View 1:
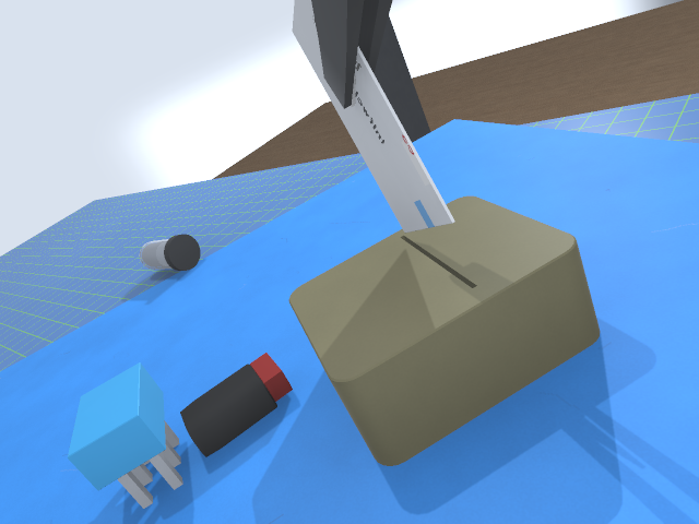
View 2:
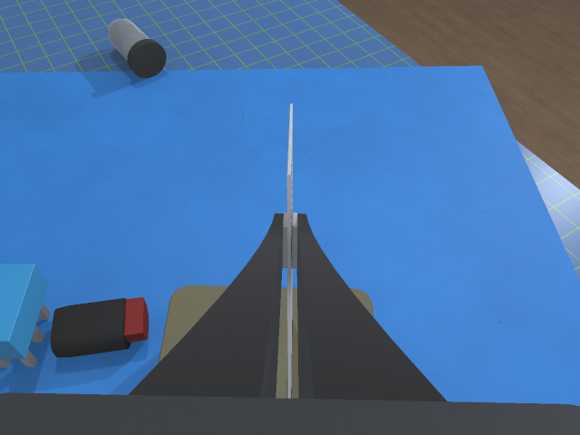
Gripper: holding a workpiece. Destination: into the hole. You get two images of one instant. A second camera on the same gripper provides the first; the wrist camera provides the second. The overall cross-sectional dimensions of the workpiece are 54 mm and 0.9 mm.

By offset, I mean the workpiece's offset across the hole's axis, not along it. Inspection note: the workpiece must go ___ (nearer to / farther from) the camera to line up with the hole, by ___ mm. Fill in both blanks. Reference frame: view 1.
Farther from, 4.0 mm
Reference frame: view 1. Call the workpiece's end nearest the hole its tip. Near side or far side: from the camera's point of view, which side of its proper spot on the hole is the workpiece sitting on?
Near side
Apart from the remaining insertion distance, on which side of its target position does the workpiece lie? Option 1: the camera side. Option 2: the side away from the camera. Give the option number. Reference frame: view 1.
1
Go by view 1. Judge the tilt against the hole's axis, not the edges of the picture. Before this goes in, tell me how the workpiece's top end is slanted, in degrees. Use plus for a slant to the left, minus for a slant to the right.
+7°
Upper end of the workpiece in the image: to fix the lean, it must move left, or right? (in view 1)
right
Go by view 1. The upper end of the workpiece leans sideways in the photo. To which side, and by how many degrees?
Left, 7°
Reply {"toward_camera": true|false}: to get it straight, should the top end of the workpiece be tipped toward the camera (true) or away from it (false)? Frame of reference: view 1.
{"toward_camera": true}
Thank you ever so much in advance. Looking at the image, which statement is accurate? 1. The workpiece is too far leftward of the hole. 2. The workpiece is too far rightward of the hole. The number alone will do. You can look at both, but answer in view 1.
2
